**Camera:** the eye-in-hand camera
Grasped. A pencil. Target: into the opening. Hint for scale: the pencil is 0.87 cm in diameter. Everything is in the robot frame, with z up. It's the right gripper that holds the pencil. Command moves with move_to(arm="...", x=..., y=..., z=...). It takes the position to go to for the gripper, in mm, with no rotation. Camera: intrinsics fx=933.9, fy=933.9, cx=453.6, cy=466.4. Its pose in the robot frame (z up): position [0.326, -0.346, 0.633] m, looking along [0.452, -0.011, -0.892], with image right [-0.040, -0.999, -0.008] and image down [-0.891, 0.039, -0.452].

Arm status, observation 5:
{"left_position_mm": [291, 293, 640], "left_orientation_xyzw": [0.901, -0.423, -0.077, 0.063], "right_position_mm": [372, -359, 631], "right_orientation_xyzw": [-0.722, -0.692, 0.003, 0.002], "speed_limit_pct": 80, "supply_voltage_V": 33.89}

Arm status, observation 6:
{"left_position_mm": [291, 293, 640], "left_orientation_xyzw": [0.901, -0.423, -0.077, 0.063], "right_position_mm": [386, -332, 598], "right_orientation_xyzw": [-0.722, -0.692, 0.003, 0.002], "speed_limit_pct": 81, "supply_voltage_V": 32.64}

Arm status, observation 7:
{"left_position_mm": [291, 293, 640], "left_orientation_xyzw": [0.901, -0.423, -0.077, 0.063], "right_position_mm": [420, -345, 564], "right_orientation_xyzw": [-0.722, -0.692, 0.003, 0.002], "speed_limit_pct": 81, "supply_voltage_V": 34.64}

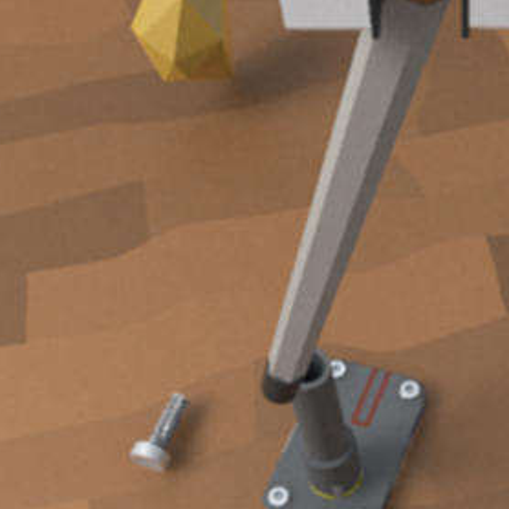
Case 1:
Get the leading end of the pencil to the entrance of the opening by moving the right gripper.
move_to(arm="right", x=432, y=-350, z=555)
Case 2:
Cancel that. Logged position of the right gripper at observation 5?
[372, -359, 631]
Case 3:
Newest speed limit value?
81%
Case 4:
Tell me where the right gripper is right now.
[420, -345, 564]
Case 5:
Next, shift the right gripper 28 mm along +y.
move_to(arm="right", x=420, y=-317, z=564)
